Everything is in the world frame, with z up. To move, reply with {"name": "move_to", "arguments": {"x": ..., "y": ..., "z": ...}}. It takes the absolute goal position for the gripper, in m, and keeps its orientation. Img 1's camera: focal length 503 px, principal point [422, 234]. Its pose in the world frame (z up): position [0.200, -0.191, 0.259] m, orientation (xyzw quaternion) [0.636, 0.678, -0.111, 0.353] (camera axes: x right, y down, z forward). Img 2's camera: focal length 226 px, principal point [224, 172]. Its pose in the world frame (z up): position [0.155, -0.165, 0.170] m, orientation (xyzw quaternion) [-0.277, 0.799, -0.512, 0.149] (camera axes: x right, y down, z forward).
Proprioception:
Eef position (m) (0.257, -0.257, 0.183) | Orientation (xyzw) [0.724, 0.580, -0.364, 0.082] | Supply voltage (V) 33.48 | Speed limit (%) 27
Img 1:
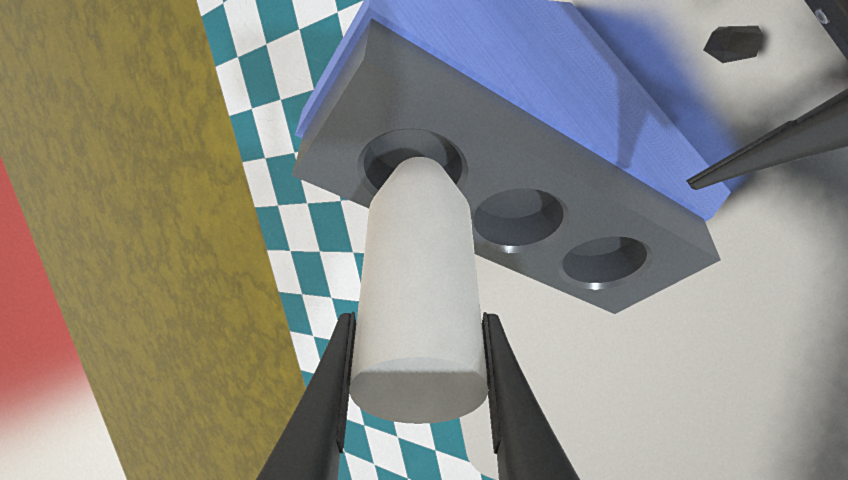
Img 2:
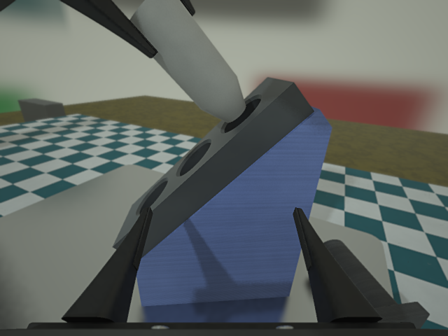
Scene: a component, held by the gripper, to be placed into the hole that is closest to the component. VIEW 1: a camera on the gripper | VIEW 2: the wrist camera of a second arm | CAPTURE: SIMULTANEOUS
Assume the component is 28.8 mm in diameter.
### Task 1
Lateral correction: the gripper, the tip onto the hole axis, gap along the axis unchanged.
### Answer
{"name": "move_to", "arguments": {"x": 0.257, "y": -0.259, "z": 0.184}}
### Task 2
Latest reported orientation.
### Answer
[0.724, 0.580, -0.364, 0.082]
